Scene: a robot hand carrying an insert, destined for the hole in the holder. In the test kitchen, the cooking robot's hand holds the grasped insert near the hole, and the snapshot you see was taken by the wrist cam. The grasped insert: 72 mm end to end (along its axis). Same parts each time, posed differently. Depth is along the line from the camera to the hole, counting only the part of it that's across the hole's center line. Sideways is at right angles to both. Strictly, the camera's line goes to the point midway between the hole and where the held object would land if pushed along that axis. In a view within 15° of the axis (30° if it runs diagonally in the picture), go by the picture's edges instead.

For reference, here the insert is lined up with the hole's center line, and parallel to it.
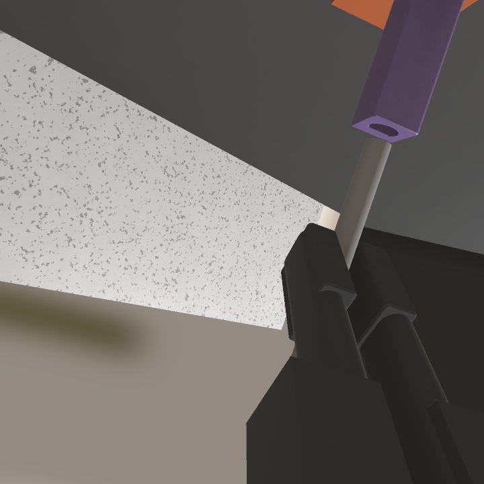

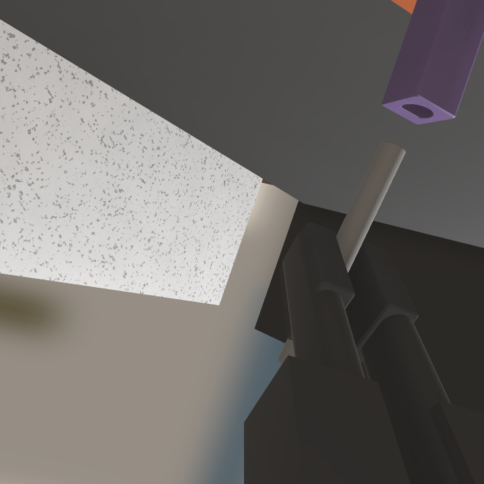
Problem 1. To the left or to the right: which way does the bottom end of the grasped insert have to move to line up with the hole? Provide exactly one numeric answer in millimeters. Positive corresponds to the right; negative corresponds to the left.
3
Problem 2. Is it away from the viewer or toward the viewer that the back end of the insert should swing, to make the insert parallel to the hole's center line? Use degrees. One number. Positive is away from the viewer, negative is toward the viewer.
-1
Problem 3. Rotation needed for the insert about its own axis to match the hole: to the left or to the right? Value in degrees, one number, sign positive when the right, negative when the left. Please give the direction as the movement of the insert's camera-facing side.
-2
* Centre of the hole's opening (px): (416, 111)

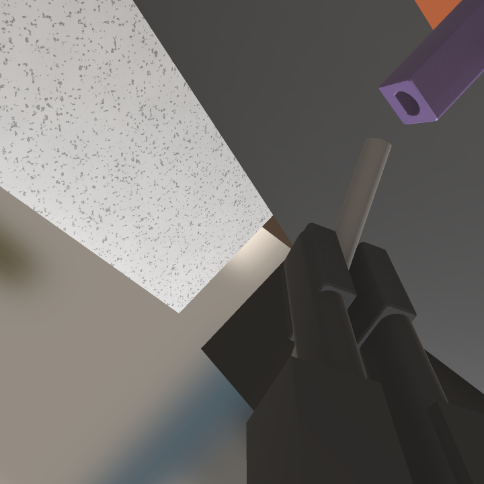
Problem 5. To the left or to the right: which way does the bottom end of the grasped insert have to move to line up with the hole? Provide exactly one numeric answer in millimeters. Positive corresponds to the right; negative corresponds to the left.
-2
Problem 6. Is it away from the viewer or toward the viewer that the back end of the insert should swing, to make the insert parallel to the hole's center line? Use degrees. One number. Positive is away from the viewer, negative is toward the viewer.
-6
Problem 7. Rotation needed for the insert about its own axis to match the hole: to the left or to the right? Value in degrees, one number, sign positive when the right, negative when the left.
-1
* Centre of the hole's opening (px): (406, 103)

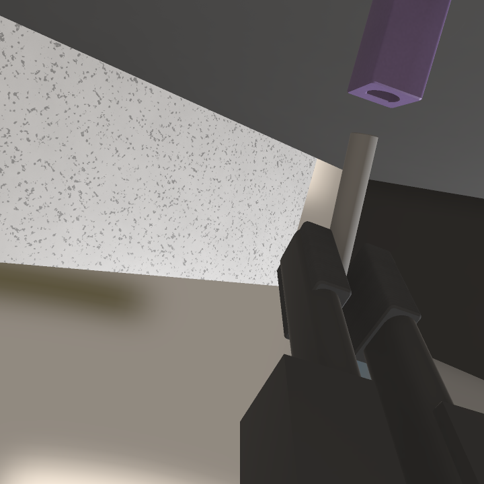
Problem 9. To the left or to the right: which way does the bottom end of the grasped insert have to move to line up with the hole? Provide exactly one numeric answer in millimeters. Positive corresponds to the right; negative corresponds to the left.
2
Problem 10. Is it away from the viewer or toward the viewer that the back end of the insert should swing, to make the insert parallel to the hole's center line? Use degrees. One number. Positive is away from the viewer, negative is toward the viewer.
-7
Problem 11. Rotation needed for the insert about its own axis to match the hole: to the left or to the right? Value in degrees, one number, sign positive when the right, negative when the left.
1
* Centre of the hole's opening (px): (382, 96)

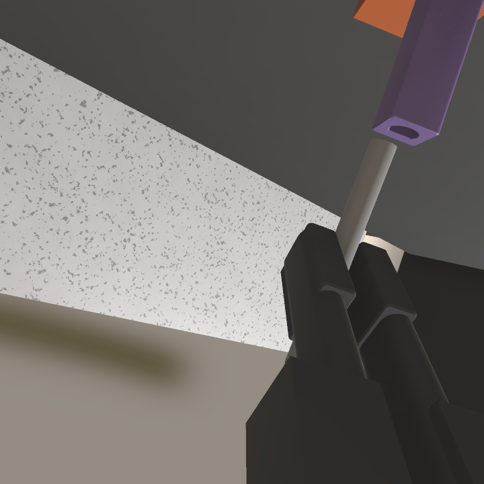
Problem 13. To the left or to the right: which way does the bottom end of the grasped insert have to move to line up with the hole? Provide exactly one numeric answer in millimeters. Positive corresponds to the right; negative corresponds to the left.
4
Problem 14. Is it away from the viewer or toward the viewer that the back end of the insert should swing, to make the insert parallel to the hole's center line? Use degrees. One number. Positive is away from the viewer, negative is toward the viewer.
-4
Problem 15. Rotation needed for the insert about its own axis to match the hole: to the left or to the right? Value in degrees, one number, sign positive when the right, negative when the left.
-6
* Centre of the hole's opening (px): (403, 132)

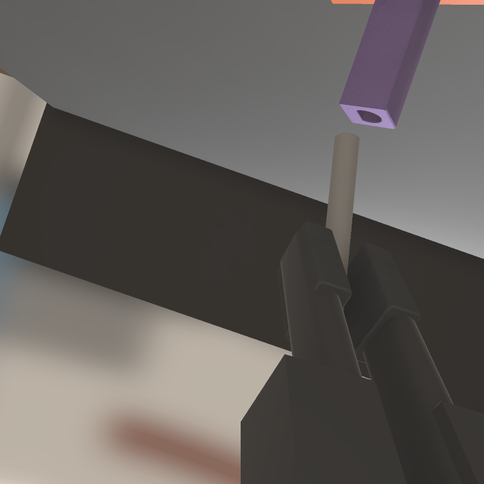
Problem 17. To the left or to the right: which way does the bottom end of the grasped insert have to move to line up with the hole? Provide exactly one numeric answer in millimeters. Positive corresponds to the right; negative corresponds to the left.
4
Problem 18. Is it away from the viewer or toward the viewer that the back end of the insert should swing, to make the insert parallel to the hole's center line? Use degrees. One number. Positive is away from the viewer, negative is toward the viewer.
6
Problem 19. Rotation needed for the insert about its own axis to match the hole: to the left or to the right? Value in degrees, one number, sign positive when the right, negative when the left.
19
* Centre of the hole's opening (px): (367, 116)

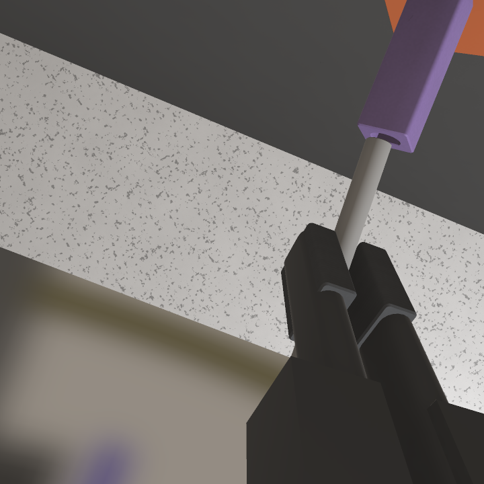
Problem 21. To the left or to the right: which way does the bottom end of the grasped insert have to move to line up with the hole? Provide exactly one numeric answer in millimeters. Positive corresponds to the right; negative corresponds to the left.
1
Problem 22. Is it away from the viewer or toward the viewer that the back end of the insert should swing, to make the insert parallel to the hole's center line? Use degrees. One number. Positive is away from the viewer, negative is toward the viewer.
1
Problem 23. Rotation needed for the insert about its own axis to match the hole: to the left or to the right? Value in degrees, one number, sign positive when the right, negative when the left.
-19
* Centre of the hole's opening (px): (385, 139)

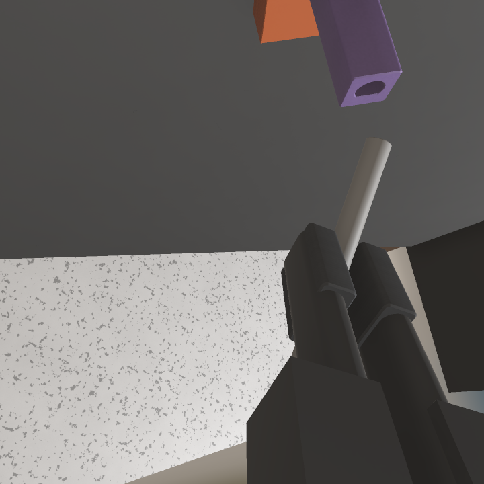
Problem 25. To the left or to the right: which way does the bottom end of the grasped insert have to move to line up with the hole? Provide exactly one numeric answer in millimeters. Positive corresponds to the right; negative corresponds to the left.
2
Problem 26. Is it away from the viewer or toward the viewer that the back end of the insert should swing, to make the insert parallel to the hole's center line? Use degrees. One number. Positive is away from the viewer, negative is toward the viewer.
-1
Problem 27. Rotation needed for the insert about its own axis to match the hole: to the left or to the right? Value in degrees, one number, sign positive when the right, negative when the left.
-30
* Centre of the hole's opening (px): (369, 90)
